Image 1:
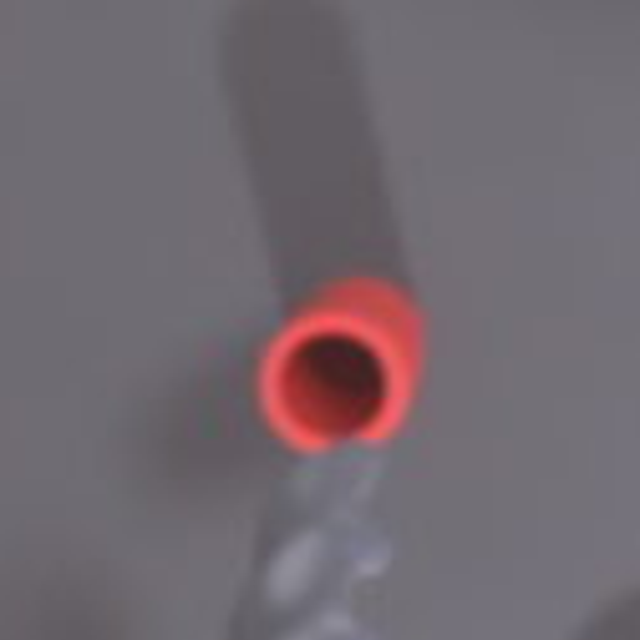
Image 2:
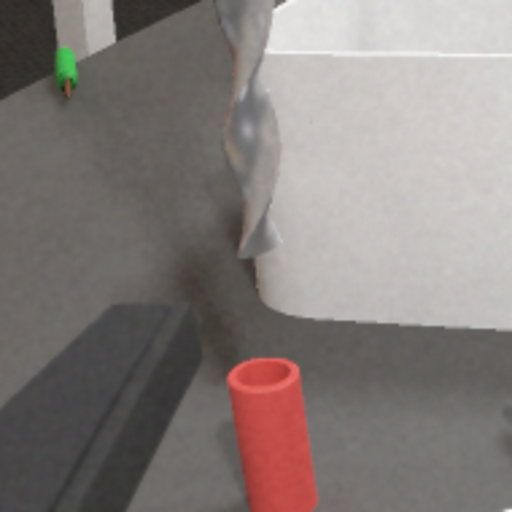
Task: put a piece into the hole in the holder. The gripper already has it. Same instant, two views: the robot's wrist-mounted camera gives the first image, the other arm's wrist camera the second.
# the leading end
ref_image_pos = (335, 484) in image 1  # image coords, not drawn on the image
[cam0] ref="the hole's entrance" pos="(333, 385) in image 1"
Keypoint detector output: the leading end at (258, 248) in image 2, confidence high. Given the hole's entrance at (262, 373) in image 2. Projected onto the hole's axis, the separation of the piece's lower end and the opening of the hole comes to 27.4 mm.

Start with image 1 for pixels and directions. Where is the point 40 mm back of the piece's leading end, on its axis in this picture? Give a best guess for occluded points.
(308, 627)
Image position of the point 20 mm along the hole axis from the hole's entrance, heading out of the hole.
(312, 421)
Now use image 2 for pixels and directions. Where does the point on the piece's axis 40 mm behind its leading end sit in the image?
(245, 34)
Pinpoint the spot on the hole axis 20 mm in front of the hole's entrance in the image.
(249, 278)
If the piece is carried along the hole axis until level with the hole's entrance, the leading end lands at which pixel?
(276, 382)
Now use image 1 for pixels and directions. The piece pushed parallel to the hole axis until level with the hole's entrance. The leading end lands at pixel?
(361, 427)
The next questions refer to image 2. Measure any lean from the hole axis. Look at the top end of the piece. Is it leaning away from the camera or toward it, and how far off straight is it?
Toward the camera, 2.7 degrees
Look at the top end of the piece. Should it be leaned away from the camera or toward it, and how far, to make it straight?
Away from the camera, 2.7 degrees
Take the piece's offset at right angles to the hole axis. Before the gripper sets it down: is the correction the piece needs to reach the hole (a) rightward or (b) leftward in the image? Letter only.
b
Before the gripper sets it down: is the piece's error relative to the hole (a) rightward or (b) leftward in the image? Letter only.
a
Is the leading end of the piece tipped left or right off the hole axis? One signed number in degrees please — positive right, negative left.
-2.2
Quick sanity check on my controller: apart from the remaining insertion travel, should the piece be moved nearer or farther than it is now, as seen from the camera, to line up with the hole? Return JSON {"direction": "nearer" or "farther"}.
{"direction": "farther"}
